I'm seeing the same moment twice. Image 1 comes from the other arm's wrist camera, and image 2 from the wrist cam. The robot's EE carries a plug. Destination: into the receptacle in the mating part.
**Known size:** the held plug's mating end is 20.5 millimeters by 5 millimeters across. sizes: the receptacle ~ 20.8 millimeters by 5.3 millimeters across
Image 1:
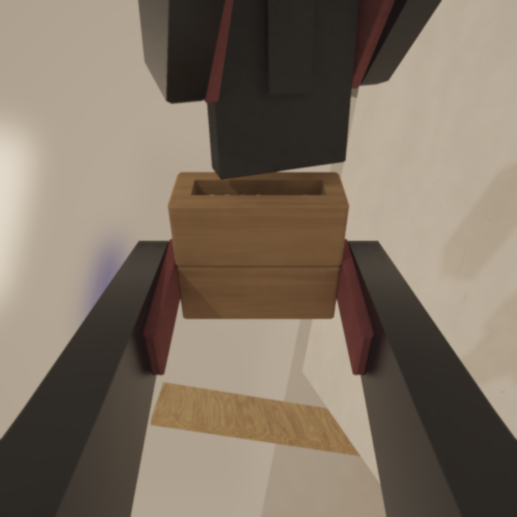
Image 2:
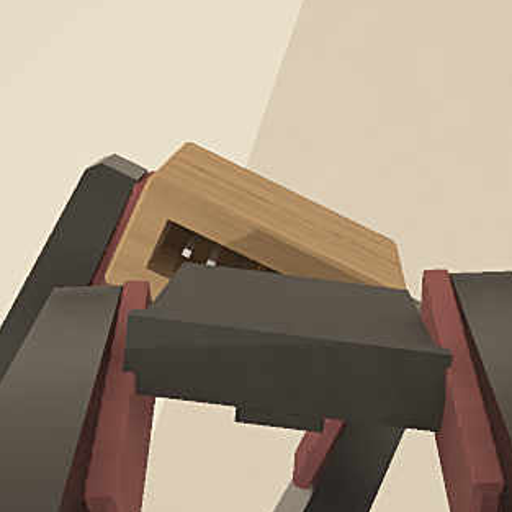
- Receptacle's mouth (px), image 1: (258, 187)
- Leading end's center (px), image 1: (279, 166)
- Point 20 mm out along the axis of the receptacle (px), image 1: (258, 51)
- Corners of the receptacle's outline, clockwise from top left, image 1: (194, 179), (322, 179), (326, 195), (190, 195)
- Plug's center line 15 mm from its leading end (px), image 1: (279, 62)
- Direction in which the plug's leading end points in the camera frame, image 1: [0.02, 0.86, 0.52]
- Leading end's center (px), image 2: (292, 302)
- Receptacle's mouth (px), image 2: (256, 291)
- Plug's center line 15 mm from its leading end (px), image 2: (289, 339)
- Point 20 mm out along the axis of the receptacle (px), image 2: (236, 363)
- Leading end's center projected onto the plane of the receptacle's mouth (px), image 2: (294, 293)
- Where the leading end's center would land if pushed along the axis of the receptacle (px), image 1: (278, 183)

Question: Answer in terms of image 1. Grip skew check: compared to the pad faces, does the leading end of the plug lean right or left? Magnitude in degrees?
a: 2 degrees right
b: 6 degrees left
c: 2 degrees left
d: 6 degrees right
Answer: a

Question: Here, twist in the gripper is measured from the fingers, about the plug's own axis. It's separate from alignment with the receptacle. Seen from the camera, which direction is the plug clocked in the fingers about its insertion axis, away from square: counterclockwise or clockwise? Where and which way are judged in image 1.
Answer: clockwise

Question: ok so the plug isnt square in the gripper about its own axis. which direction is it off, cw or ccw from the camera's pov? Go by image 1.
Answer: cw

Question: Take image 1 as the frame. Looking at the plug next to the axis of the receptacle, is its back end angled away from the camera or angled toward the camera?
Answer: Away

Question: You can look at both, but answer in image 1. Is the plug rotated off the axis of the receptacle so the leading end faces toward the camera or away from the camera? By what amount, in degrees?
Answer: 5 degrees toward

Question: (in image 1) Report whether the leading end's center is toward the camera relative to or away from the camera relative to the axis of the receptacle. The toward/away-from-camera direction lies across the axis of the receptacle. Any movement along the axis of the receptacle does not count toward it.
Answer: Away

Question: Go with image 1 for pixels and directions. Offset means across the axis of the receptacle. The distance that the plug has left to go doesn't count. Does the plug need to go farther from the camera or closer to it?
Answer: Closer to the camera, by 1.5 mm.

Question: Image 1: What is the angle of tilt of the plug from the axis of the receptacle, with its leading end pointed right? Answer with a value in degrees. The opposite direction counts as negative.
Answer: 1

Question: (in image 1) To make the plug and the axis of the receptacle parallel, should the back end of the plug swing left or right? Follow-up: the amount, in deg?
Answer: 1 degree right

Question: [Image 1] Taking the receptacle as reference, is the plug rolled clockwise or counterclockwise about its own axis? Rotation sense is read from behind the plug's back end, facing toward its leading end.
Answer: Counterclockwise

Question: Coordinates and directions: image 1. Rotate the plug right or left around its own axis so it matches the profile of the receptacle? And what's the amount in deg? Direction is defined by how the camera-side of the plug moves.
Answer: 19 degrees left
